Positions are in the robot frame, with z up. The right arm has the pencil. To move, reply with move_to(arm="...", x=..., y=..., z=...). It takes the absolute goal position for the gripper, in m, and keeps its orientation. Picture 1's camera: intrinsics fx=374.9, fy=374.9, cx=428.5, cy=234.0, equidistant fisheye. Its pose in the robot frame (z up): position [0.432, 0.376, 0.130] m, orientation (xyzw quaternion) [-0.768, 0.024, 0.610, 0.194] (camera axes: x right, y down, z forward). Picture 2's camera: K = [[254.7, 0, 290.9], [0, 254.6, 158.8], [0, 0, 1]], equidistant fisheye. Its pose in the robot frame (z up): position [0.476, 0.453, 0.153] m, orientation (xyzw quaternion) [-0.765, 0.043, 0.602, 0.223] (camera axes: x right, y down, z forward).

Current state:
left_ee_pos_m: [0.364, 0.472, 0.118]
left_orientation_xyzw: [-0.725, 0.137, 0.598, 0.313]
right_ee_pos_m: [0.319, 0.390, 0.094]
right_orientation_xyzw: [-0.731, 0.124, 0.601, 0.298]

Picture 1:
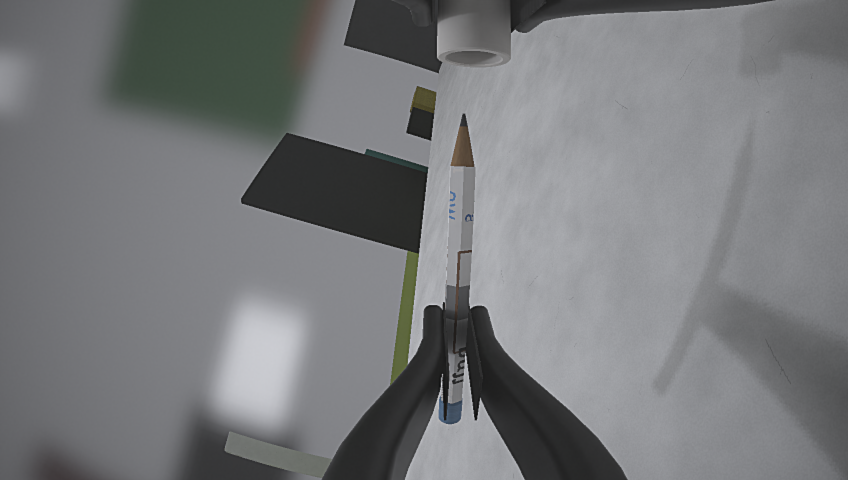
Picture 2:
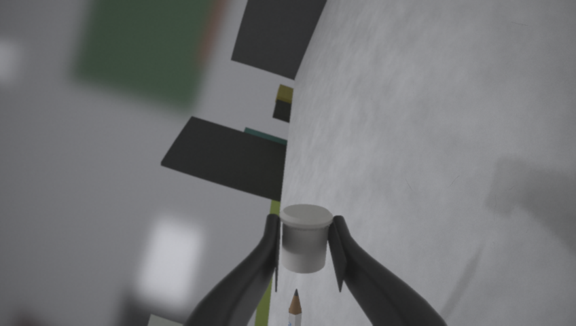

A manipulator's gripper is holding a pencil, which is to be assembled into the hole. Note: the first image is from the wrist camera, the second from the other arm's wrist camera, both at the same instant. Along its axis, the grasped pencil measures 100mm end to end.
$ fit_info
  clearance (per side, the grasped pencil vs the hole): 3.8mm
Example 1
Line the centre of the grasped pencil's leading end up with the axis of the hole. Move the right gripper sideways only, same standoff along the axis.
move_to(arm="right", x=0.319, y=0.391, z=0.092)
